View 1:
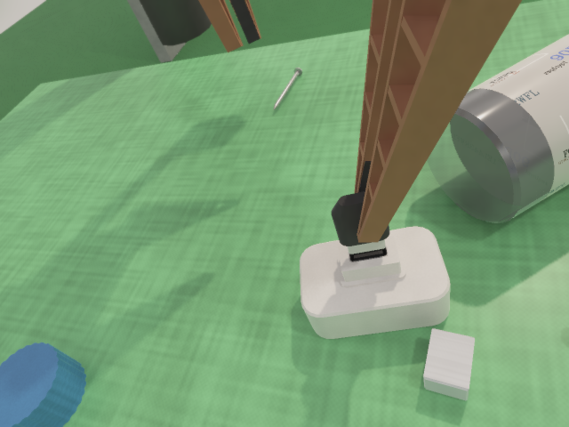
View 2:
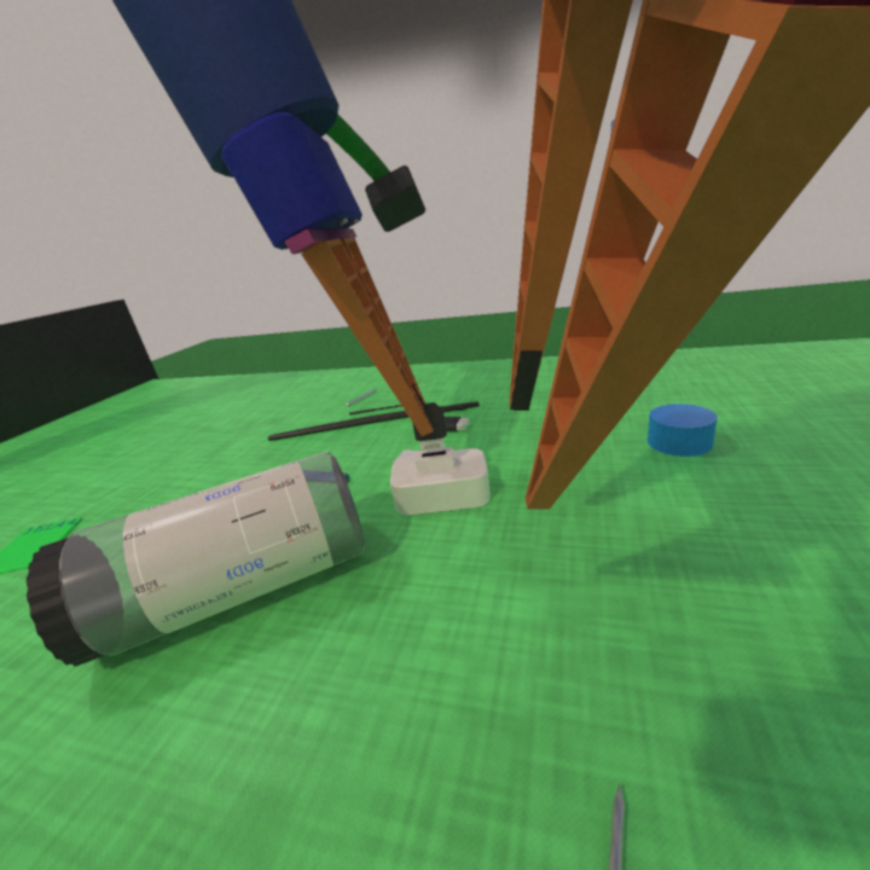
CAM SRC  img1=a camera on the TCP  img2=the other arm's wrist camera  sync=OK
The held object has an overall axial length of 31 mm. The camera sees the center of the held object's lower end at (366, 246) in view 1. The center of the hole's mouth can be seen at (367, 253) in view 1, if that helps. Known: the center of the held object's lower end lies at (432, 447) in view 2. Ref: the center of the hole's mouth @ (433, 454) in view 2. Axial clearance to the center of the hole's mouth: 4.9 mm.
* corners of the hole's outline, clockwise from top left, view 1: (348, 251), (385, 244), (387, 255), (350, 261)
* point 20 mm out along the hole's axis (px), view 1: (361, 224)
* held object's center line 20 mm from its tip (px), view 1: (359, 216)
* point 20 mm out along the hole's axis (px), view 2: (429, 427)
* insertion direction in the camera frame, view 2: [0.14, 0.89, 0.44]
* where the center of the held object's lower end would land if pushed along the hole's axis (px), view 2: (433, 454)
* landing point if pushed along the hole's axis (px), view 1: (368, 253)
